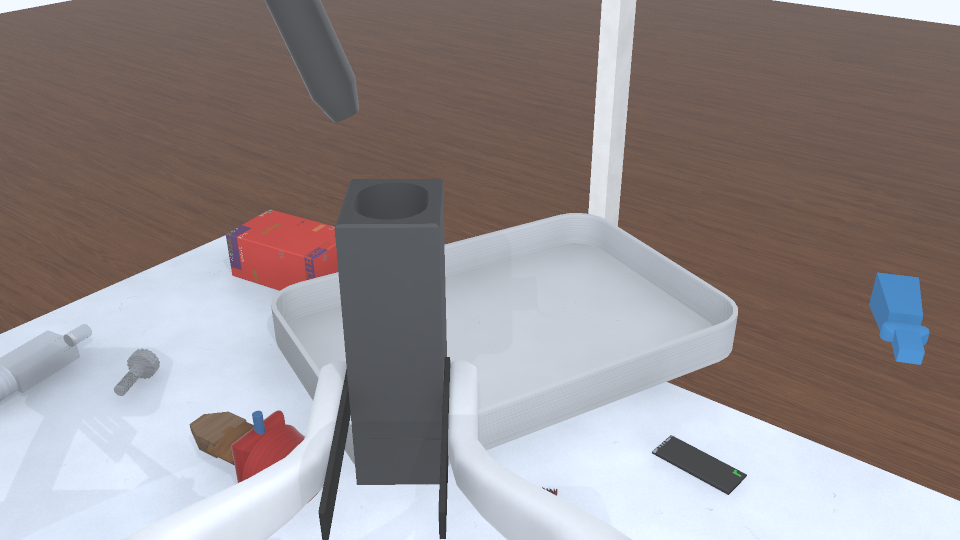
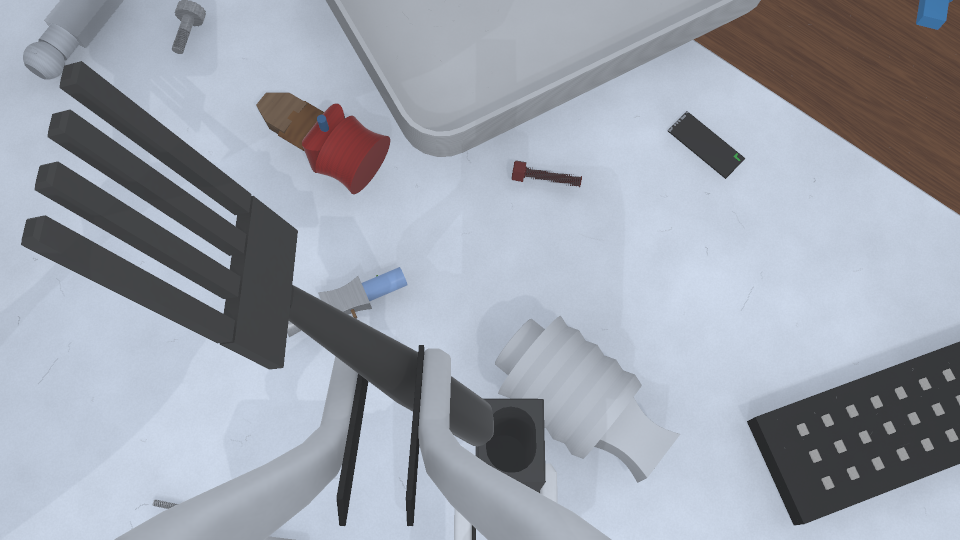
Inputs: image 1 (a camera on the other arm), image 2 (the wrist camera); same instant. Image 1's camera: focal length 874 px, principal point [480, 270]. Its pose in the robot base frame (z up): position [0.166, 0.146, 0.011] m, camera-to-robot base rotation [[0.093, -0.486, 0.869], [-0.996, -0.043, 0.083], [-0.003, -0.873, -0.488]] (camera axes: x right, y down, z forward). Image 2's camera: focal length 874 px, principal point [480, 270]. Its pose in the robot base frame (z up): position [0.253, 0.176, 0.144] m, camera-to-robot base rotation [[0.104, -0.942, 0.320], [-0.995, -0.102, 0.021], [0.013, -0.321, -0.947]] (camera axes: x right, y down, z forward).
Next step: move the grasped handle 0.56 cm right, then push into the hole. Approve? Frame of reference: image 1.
No. Tilt the grasped handle's tail end 21 degrees right and 6 degrees towards the camera, pivoting on its leading end. Then make that move, and slide it straight in.
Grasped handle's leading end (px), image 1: [346, 114]
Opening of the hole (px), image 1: [391, 200]
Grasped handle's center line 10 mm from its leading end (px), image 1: [314, 46]
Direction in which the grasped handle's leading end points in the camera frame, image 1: [0.37, 0.85, 0.38]
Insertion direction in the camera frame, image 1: [0.00, 0.89, 0.46]
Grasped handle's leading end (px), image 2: [485, 427]
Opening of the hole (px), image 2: [511, 439]
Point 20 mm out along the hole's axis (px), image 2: [516, 421]
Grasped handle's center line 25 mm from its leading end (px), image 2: [434, 394]
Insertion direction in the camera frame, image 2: [-0.01, 0.35, 0.94]
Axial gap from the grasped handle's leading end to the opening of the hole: 1.26 cm
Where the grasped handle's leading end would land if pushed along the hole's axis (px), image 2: [484, 438]
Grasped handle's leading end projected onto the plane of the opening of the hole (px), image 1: [353, 199]
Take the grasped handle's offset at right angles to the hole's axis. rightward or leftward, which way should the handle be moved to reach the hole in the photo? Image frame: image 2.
rightward
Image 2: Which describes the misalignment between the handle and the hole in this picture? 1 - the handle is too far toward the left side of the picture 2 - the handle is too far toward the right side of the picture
1
